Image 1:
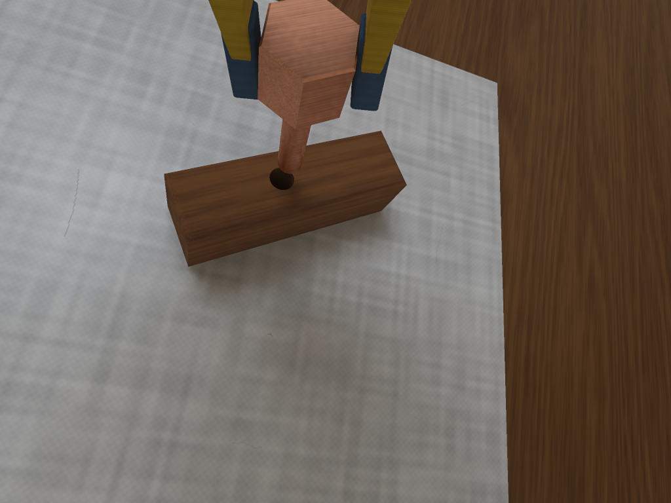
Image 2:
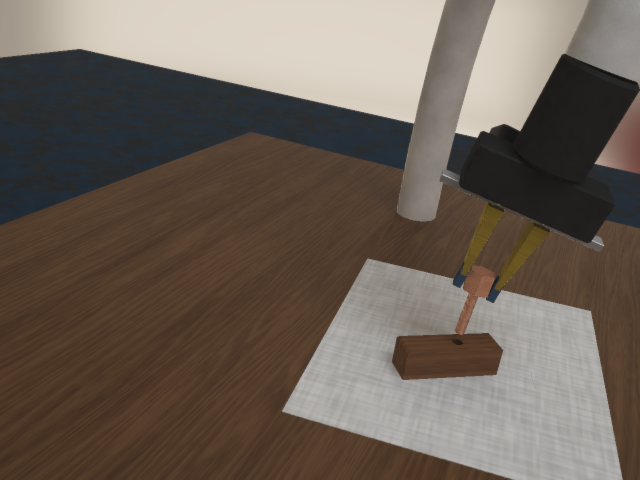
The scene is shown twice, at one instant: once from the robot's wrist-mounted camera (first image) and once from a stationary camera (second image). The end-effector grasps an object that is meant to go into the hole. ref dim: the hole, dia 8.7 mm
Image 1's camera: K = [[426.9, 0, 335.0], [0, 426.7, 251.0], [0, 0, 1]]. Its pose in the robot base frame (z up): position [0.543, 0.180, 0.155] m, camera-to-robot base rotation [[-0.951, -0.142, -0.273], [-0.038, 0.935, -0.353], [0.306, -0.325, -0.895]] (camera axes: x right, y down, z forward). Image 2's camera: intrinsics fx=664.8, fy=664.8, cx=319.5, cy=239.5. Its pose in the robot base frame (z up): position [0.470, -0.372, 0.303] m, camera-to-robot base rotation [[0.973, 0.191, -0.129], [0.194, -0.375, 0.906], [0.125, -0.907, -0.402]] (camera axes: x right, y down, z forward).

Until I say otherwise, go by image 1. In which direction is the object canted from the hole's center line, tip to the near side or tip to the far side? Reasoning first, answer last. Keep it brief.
If it were straight, the object would be seen about 33° from end-on
It's seen about 28° from end-on
Its rear end leans 33 - 28 = 5° to the near side, so its tip points to the far side
Answer: far side

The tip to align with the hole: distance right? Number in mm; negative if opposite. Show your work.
Tip at (289, 162), hole at (281, 178)
Gap along the axis ≈ 9.7 mm
Pushed straight in, it lands at (283, 177)
Its miss has a component of 1.2 px right
Scale that way ≈ 2.95 px/mm
Offset = 1.2 / 2.95 = 0.4 mm
Answer: -0.4
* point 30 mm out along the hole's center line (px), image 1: (302, 127)
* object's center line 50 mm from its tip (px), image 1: (309, 53)
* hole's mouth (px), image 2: (457, 342)
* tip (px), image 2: (459, 332)
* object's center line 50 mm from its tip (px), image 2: (480, 277)
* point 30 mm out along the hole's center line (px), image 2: (465, 310)
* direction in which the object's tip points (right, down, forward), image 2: [-0.26, 0.90, 0.35]
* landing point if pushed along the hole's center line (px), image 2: (456, 342)

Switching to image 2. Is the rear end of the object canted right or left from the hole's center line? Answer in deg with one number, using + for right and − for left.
+6

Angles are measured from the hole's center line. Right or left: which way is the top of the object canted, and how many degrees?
Right, 6 degrees
